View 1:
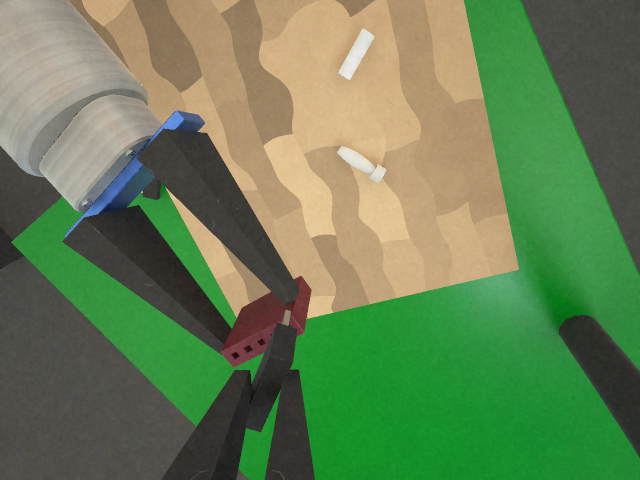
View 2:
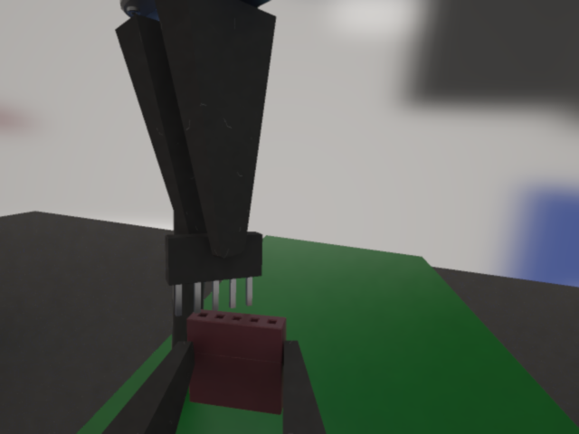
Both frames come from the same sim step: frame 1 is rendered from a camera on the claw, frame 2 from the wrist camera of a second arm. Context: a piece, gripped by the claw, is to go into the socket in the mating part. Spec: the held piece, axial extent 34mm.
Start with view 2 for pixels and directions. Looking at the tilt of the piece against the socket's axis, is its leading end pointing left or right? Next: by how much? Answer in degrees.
1.3 deg left
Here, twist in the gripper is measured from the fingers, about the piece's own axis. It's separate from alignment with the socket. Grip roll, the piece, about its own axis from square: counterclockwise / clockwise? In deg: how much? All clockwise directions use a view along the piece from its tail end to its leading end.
21.7 deg clockwise
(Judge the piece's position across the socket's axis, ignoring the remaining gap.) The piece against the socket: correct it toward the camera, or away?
toward the camera
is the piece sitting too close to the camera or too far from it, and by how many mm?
too far from the camera, 3 mm
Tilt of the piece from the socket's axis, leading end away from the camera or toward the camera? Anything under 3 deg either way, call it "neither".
toward
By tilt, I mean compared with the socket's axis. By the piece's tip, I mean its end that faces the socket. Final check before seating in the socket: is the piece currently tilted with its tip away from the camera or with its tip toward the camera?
It is tilted with its tip 3.6° toward the camera.
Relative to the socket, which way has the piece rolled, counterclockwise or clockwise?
counterclockwise
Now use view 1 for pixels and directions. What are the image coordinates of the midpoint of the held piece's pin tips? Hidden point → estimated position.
(276, 338)
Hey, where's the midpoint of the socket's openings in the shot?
(261, 343)
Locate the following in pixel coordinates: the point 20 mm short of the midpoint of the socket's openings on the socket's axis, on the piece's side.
(251, 371)
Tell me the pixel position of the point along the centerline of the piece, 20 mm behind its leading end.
(270, 369)
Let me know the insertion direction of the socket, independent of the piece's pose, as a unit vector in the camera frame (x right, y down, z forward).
[0.08, -0.38, 0.92]
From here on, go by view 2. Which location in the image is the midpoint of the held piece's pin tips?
(215, 309)
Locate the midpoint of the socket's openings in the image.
(236, 318)
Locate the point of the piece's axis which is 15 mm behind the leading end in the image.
(215, 277)
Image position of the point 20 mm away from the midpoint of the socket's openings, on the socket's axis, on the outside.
(236, 275)
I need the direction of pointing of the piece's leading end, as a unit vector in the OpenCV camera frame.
[-0.03, 0.99, 0.11]
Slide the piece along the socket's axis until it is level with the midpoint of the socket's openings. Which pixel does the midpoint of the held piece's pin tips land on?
(215, 316)
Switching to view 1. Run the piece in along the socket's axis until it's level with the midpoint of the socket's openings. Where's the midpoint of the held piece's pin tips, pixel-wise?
(277, 334)
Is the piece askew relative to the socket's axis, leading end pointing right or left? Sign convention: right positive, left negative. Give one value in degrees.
-2.9
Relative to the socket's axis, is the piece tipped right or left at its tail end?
right
